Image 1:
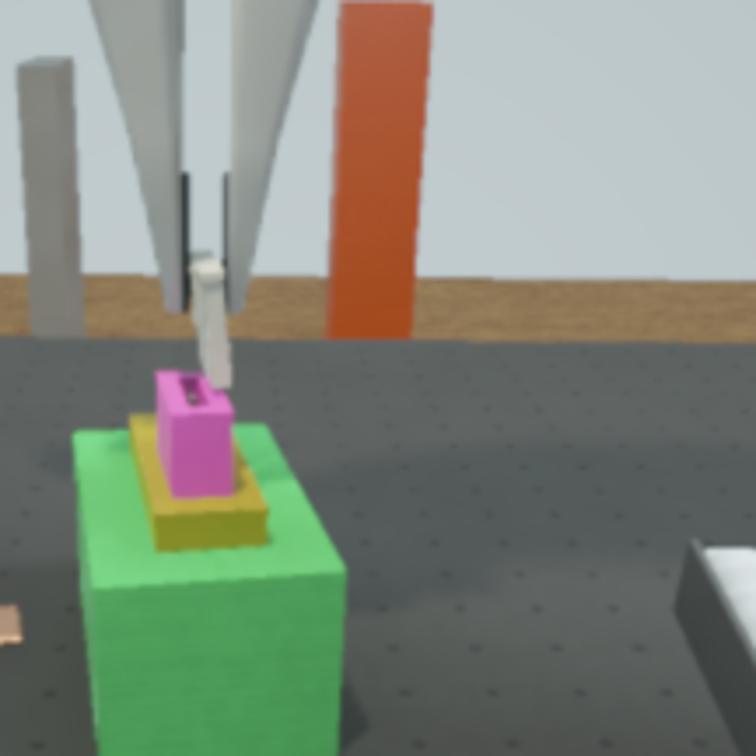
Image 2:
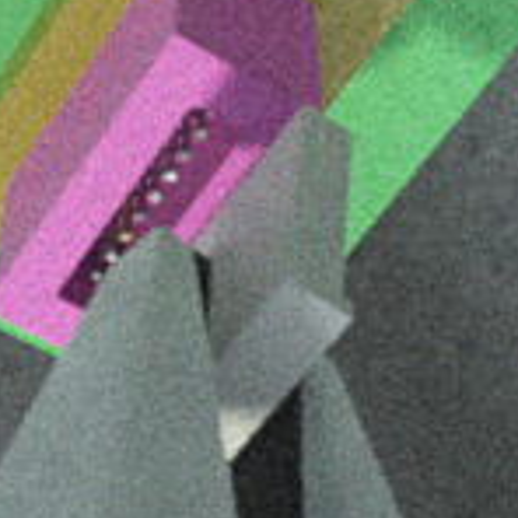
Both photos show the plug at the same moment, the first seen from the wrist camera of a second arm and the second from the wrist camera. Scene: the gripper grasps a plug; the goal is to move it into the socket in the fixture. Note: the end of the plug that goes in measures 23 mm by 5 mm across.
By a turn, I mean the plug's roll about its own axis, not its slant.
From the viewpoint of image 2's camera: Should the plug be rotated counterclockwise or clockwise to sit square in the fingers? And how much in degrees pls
Clockwise, 11 degrees
